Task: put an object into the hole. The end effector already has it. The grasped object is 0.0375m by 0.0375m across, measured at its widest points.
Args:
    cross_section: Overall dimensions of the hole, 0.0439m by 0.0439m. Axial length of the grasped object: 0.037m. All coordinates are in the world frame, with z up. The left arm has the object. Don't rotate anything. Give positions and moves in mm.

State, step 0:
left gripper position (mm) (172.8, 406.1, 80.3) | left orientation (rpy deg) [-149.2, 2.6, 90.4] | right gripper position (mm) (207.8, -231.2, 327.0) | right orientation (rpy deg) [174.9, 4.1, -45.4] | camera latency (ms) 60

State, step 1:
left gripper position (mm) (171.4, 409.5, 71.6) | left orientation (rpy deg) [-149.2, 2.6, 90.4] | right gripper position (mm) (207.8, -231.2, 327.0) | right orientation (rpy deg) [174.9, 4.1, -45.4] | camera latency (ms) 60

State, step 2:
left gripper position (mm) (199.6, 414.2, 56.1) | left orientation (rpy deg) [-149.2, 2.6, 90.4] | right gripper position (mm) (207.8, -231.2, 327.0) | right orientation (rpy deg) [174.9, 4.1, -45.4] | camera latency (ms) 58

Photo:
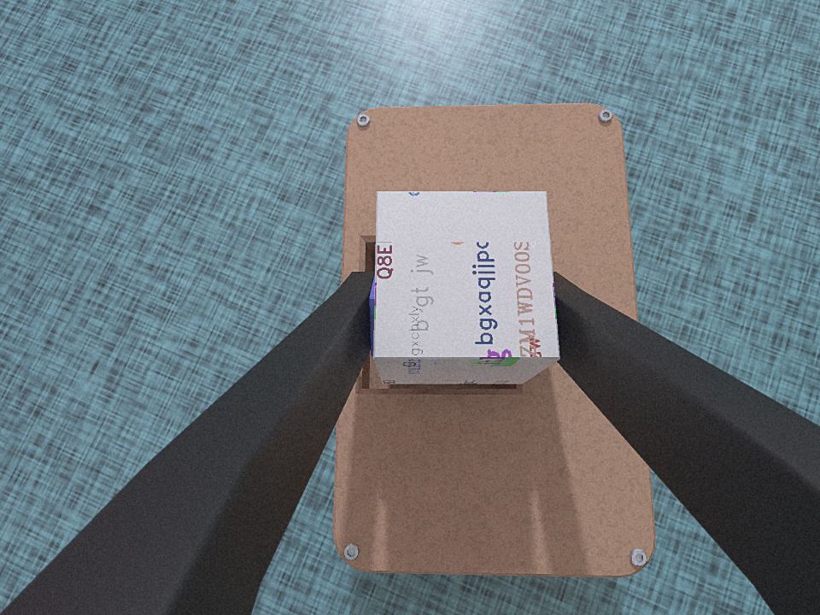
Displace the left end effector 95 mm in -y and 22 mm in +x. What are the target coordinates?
(221.6, 319.2, 56.1)
